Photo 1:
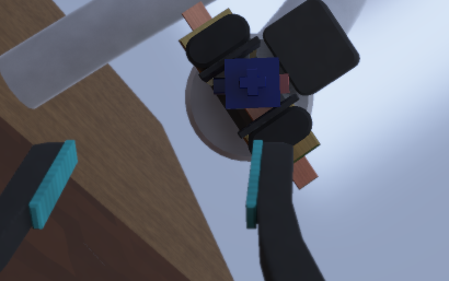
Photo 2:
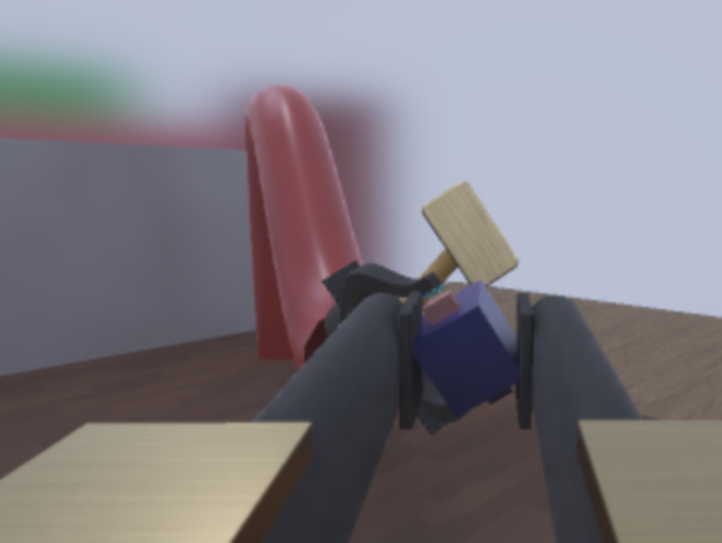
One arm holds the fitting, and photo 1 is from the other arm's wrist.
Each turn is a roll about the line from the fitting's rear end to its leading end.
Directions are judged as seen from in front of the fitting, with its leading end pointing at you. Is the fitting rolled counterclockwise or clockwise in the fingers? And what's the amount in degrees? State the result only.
Clockwise, 32 deg

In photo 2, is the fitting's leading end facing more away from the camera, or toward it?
Away

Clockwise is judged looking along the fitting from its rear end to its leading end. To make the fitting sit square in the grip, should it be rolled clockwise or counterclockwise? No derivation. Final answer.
Clockwise
